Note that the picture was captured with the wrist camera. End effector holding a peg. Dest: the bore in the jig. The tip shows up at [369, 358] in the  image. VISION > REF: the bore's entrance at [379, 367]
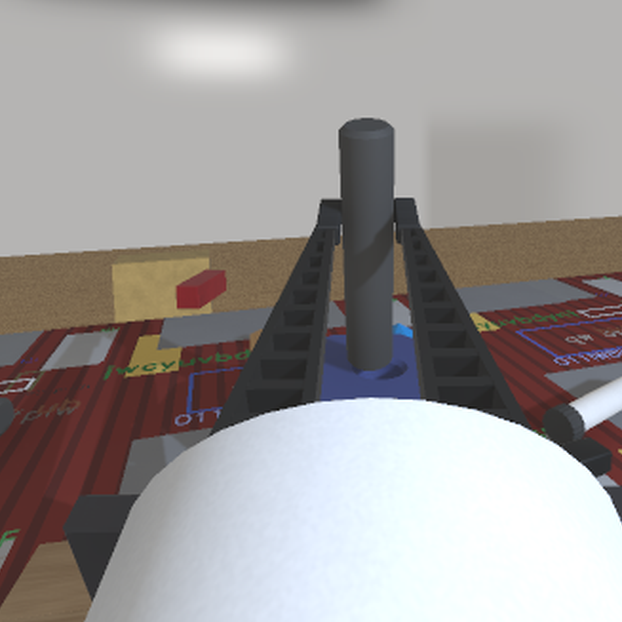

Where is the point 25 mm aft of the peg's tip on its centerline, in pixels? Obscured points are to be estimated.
[369, 308]
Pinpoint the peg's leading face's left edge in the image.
[351, 358]
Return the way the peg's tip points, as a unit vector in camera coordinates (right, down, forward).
[0.01, 0.91, 0.42]
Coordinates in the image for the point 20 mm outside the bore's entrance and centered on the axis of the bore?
[379, 320]
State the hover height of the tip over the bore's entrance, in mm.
3.9
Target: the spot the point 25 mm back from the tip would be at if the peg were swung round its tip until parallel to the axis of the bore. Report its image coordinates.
[368, 299]
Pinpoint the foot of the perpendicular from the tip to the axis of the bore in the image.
[379, 358]
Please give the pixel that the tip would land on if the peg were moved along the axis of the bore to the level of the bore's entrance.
[370, 367]
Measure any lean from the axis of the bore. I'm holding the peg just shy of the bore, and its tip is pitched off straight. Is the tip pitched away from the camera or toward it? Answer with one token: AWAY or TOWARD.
AWAY
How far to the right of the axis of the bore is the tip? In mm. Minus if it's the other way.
-4.1
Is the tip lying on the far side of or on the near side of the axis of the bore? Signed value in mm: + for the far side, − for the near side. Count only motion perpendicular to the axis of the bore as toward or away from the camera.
0.2
